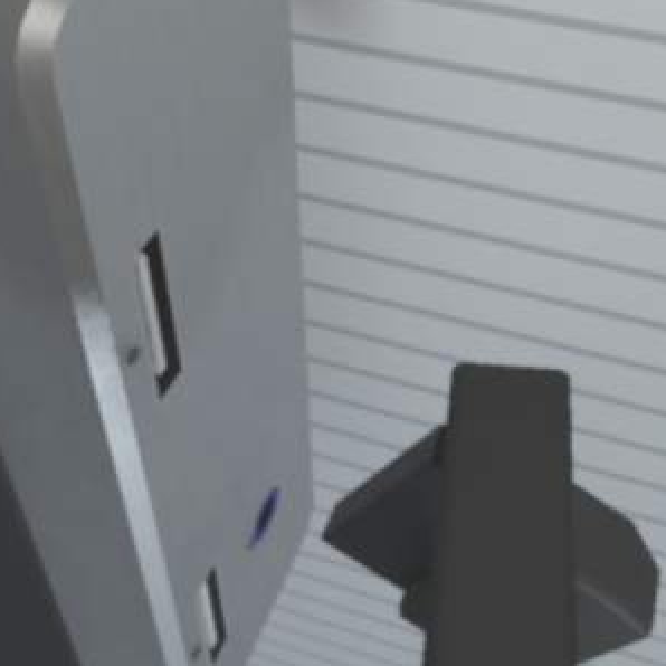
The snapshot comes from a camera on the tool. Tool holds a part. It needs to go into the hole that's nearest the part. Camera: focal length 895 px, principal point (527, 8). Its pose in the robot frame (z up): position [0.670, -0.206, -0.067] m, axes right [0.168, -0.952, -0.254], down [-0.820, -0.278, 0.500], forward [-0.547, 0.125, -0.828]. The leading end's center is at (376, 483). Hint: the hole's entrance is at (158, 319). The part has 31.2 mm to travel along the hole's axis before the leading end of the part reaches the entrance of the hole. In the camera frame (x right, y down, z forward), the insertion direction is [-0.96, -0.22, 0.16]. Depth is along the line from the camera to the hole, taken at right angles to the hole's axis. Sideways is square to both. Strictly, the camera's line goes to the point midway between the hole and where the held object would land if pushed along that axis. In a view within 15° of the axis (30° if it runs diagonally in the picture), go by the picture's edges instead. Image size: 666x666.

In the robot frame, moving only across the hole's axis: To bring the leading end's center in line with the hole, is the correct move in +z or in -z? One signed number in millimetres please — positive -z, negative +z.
+8.4
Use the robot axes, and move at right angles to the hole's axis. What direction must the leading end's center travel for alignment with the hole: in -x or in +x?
+x
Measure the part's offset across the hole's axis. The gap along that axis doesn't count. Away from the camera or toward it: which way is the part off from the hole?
toward
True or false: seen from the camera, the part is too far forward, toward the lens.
True
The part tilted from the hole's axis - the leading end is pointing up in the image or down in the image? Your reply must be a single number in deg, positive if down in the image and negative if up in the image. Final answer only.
-13
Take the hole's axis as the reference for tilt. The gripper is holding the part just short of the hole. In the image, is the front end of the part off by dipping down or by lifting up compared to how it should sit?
up
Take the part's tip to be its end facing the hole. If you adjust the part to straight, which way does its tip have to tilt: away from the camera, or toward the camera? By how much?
Away from the camera, 25 degrees
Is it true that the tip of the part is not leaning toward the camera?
No
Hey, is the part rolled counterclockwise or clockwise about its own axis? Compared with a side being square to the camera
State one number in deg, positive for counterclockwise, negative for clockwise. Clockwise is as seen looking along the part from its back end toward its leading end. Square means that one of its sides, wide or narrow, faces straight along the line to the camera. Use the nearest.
-27
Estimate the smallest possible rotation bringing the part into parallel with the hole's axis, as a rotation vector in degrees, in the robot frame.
[-1, 0, 28]
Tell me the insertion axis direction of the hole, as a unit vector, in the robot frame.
[-0.07, 1.00, 0.00]
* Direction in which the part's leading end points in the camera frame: [-0.80, -0.59, -0.12]
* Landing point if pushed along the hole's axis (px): (118, 398)
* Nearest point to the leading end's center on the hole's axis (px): (406, 396)
